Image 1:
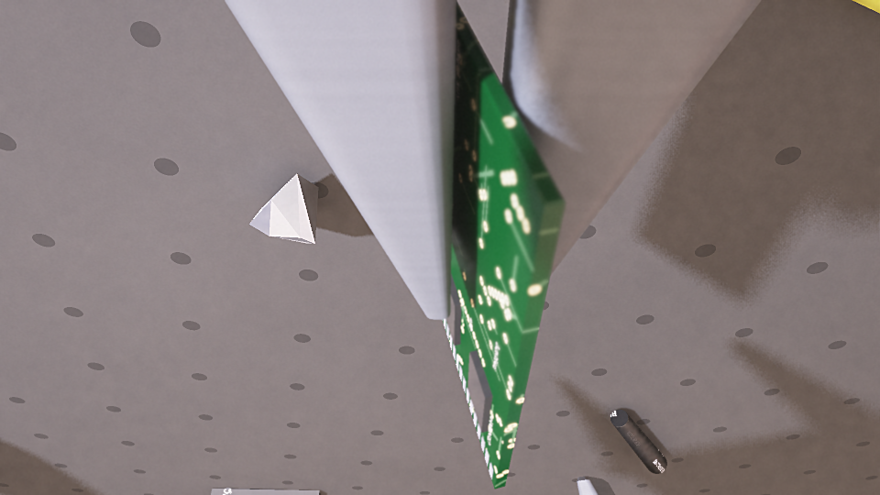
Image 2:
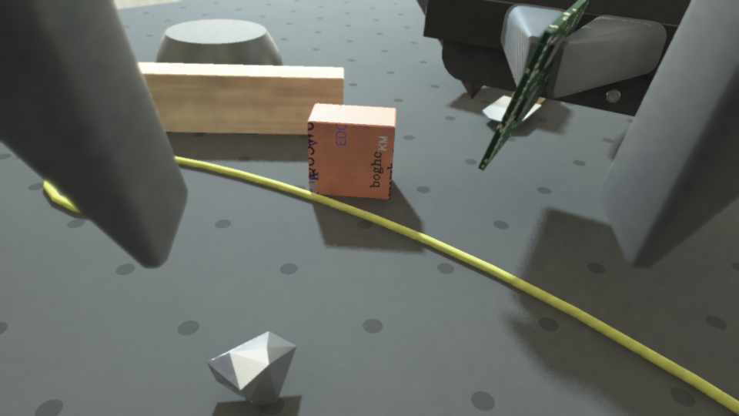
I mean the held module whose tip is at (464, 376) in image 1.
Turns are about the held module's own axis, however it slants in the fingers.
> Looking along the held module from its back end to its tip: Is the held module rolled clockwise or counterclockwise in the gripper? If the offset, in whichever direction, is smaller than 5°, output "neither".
Counterclockwise

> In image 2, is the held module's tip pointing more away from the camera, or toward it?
Toward

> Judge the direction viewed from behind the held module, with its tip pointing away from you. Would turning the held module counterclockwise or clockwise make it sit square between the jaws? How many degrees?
14° clockwise

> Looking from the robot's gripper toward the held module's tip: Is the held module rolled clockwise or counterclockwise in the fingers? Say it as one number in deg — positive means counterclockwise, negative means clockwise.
14

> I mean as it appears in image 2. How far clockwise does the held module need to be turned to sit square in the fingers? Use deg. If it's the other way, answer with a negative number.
-14
